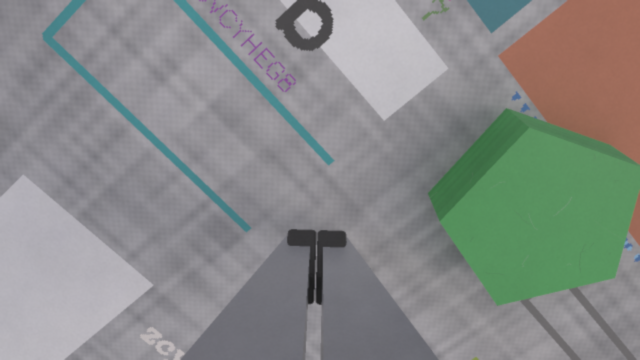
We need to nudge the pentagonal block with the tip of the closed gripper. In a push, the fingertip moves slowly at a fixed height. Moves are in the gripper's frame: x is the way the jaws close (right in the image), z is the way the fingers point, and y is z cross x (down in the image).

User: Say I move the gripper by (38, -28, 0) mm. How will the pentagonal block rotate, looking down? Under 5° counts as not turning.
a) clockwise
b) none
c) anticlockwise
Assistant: a

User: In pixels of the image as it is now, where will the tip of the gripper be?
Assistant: (501, 132)

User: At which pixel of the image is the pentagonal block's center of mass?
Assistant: (532, 208)
